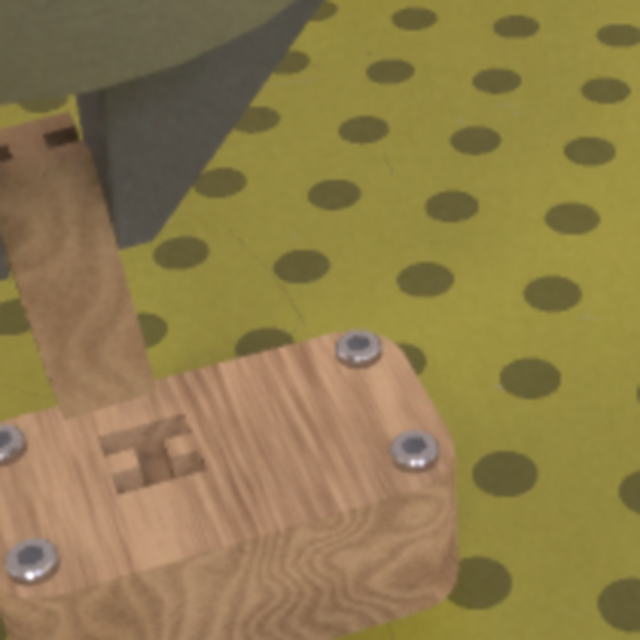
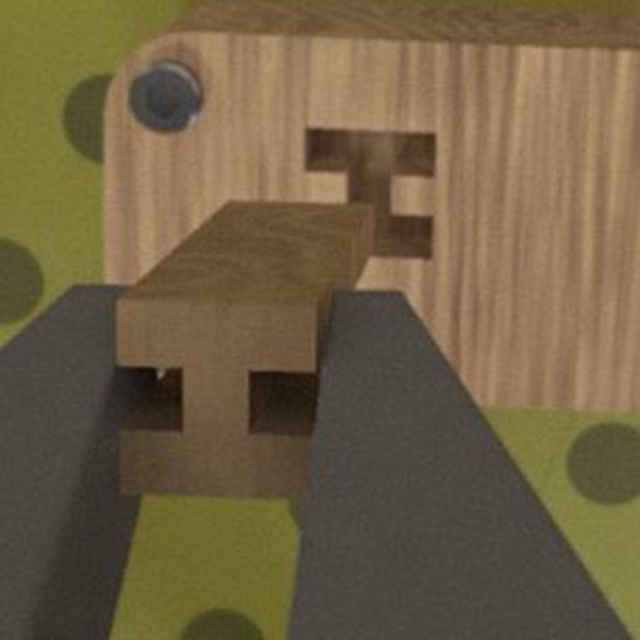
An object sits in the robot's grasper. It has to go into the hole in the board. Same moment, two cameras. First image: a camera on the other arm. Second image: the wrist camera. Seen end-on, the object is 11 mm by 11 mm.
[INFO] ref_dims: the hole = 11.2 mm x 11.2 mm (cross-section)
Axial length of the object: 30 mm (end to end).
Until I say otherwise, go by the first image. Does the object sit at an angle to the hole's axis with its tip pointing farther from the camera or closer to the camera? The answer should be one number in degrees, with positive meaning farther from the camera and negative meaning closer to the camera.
-5
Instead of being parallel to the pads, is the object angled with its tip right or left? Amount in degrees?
2 degrees right
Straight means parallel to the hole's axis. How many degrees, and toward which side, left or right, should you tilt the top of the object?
2 degrees, right
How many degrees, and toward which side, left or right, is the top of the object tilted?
2 degrees, left
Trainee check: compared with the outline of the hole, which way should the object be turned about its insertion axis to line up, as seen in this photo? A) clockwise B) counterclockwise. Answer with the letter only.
A
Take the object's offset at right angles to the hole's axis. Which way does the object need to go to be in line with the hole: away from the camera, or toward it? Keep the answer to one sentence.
It needs to go away from the camera.
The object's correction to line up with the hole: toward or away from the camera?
Away
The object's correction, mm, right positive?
3.8 mm
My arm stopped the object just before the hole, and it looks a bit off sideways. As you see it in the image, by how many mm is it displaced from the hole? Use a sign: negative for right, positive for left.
+3.8 mm
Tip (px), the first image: (100, 380)
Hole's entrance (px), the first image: (151, 453)
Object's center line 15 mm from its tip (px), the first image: (66, 270)
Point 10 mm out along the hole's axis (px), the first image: (137, 392)
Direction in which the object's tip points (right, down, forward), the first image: [0.09, 0.74, 0.67]
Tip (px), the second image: (300, 273)
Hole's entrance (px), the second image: (368, 193)
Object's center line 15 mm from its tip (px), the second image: (264, 327)
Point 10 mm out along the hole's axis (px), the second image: (359, 228)
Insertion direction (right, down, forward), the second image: [0.03, -0.19, 0.98]
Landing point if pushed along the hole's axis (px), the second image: (321, 216)
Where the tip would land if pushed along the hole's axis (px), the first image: (124, 473)
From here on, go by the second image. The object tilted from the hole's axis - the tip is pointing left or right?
Right
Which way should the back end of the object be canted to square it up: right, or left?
It should be canted right.
